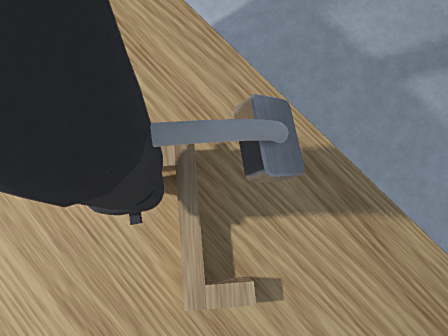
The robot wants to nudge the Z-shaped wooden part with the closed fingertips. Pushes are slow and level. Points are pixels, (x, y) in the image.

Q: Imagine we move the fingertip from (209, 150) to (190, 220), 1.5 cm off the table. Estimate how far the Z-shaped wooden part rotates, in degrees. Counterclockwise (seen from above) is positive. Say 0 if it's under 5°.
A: 6
